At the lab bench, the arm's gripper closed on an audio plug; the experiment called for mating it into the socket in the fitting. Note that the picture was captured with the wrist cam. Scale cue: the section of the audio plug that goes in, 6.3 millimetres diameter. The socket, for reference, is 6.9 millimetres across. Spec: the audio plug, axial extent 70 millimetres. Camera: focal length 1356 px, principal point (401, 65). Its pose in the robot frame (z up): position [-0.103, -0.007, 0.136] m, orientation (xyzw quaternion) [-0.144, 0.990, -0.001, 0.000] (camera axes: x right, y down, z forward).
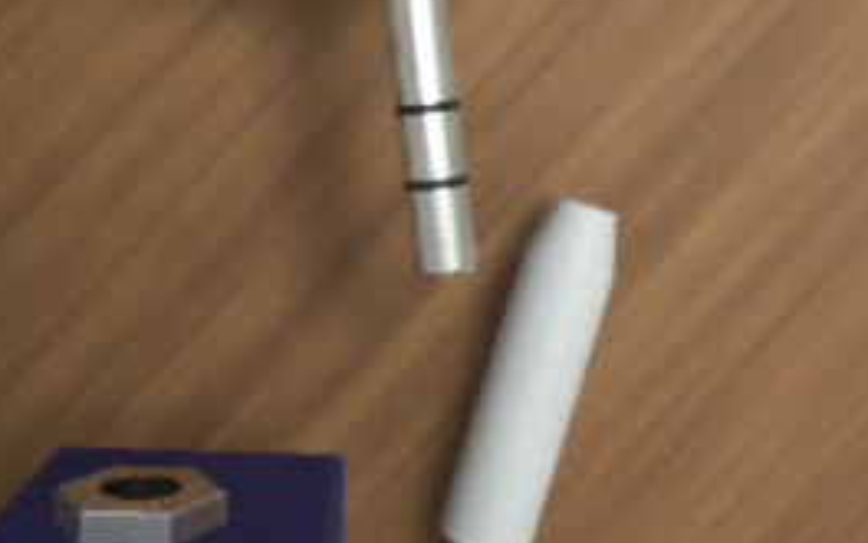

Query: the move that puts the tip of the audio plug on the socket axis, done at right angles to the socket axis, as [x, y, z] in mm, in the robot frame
[24.9, 6.6, 23.5]

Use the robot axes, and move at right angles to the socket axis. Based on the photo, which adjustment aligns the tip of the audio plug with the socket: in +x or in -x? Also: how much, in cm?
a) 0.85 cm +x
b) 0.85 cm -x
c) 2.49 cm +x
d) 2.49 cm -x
c

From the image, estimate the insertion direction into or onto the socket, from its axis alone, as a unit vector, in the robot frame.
[-0.26, 0.97, 0.00]

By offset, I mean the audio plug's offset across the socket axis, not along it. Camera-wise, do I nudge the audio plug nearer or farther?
nearer

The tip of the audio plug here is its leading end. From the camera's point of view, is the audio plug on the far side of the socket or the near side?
The far side

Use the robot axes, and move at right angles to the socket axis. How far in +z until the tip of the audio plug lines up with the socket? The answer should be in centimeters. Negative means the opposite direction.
2.35

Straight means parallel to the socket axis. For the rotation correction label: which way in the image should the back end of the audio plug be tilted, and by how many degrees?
Right, 8.4°

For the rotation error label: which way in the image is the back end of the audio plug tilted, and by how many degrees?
Left, 8.4°
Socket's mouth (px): (141, 487)
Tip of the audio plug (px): (446, 275)
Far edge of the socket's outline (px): (146, 475)
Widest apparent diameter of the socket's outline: 84 px
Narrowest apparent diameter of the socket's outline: 25 px
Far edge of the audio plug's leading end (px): (444, 272)
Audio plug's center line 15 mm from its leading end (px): (429, 127)
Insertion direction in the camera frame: [-0.03, 1.00, 0.00]
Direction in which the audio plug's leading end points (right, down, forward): [0.12, 0.99, 0.01]

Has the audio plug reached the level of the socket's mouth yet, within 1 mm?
No
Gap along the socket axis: 1.47 cm
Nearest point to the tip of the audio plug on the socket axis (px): (146, 310)
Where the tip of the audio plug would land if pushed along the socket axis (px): (442, 422)
